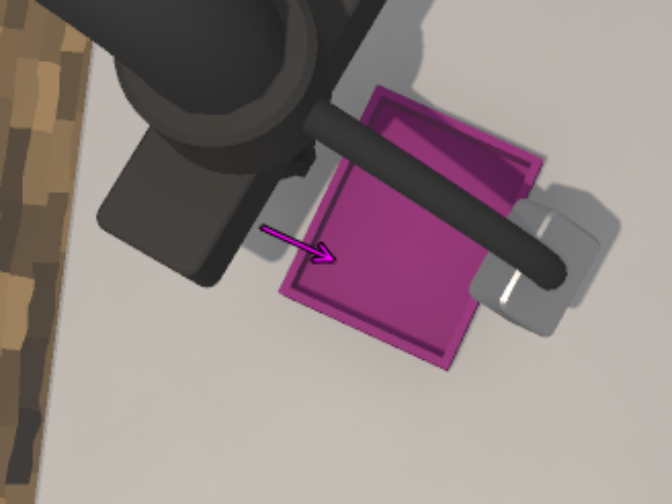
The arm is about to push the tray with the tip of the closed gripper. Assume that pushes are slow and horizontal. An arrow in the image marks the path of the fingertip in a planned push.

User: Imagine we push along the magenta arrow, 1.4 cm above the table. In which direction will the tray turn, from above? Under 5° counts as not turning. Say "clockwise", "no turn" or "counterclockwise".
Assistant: counterclockwise
